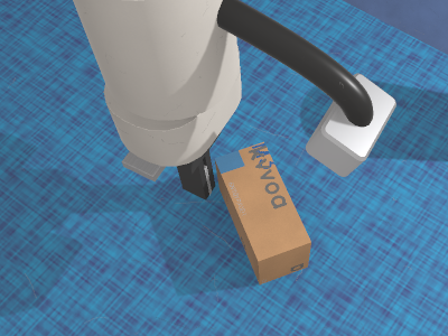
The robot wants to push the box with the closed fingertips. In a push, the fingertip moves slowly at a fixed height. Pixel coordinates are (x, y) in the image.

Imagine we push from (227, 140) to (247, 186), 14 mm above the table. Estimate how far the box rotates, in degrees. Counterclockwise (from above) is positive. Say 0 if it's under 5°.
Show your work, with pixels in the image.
In the image, it goes mostly down.
The center of mass is at (261, 213). Projected to the push's height, it's at (262, 218).
The push's line passes through the center of mass.
Pushing down, through the center of mass, slides it with almost no turn.
Answer: 0
